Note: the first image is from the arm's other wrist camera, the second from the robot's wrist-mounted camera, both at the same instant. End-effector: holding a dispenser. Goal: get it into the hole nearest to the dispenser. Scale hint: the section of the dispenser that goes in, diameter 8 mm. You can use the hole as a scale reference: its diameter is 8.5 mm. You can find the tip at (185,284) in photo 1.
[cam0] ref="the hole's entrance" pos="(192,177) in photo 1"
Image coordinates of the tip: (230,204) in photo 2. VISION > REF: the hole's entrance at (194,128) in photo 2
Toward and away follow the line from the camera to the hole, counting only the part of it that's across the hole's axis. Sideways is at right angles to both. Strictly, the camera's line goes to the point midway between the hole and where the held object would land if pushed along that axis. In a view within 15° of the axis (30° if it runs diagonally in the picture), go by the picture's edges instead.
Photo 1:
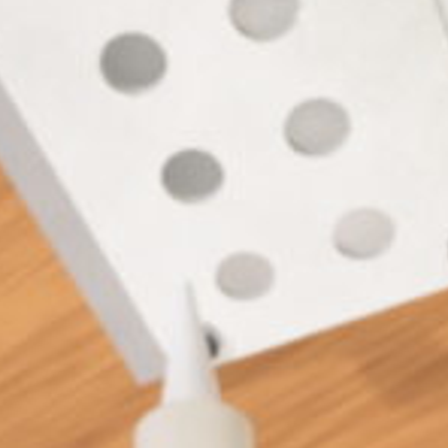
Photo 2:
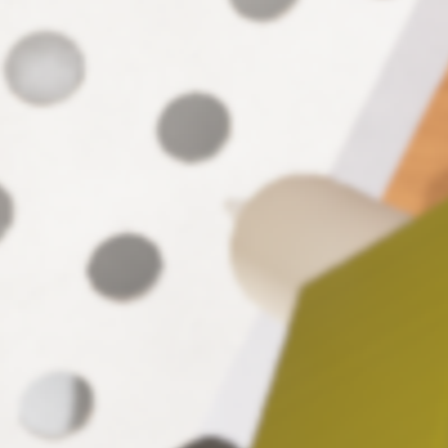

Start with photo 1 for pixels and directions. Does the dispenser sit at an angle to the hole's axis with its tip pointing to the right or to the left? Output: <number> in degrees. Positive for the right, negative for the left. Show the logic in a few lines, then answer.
Tip at (185,284)
20 mm back along its center line: (192,419)
If it were straight, that would be at (179,397)
The difference has a component of 14.5 px to the right
At about 8.67 px/mm, that's 14.5 / 8.67 = 1.7 mm
Its rear end leans asin(1.7 / 20) = 5° that way, so its tip points to the left
=> -5

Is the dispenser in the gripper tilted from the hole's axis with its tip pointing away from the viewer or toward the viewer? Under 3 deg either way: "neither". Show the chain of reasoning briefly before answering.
If it were straight, the dispenser would be seen about 38° from end-on
It's seen about 49° from end-on
Its rear end leans 49 - 38 = 11° away from the viewer, so its tip points toward the viewer
=> Toward
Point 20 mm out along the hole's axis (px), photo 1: (186,275)
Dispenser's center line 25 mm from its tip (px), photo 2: (310,251)
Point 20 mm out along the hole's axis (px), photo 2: (230,190)
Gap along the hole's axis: 22.7 mm
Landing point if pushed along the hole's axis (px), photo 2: (189,132)
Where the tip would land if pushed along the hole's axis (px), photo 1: (192,172)
